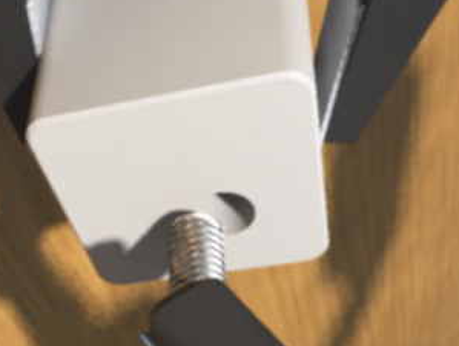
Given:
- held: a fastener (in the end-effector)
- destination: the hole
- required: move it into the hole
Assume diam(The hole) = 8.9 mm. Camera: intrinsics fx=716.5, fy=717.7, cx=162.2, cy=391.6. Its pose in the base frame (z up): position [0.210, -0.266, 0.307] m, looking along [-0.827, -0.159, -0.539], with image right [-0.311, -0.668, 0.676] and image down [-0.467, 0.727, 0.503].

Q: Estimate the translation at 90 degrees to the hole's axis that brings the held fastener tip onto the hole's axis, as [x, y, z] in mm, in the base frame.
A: [-1.1, -2.5, 2.8]
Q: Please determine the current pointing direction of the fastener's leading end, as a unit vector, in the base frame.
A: [0.02, -0.72, -0.69]
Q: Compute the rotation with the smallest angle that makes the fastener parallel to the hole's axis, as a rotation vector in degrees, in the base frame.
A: [-1, 1, -1]
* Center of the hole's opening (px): (224, 214)
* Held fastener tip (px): (196, 230)
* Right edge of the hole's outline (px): (255, 214)
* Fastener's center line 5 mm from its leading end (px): (196, 259)
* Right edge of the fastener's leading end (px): (223, 230)
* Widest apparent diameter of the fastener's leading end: 54 px
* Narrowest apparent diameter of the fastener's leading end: 36 px
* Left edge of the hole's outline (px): (193, 215)
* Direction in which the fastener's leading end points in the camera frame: [0.01, -0.88, 0.47]
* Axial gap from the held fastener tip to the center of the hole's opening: 3.1 mm
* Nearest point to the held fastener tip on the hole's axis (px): (224, 231)
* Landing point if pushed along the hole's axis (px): (196, 214)
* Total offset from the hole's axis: 3.9 mm
